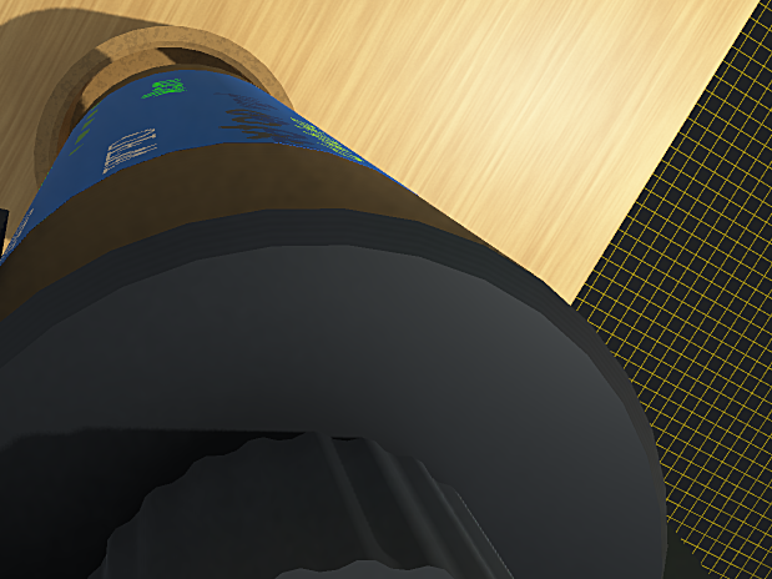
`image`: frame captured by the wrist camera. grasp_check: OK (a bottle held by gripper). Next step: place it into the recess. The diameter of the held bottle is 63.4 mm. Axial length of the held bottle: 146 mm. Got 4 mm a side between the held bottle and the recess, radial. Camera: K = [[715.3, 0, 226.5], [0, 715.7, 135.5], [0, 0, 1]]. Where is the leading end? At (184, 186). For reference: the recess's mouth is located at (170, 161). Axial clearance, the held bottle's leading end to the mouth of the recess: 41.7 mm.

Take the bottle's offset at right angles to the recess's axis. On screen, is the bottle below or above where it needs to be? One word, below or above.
above
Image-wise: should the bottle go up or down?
Down
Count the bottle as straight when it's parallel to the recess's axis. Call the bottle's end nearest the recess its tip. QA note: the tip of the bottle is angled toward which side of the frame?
Left
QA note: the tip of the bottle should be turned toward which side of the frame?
Right
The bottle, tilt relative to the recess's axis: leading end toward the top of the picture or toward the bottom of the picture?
Up
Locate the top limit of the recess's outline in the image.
(169, 47)
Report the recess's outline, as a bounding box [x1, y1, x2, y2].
[55, 47, 283, 270]
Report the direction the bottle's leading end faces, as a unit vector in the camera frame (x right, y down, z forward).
[-0.12, -0.18, 0.98]
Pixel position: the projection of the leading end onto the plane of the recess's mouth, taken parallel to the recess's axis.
(181, 157)
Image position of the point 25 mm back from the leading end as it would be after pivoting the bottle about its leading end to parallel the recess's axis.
(187, 211)
